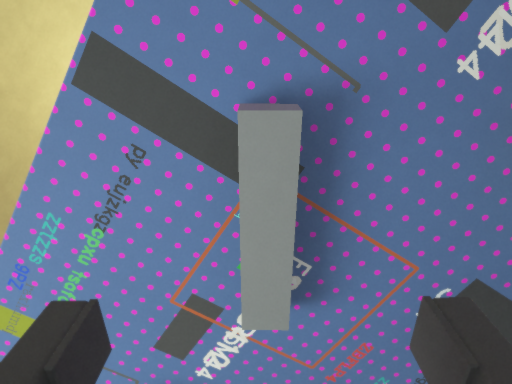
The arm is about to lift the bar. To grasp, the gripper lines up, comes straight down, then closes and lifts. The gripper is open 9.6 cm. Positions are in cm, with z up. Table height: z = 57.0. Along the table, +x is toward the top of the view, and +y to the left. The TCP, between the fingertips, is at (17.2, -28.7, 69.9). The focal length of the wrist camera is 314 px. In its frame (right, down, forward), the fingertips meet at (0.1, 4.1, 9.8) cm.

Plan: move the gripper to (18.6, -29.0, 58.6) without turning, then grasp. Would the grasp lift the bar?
Yes

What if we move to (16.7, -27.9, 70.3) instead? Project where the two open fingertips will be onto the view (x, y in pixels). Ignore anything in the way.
(75, 346) and (391, 344)

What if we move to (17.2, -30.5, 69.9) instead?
(163, 324) and (472, 322)
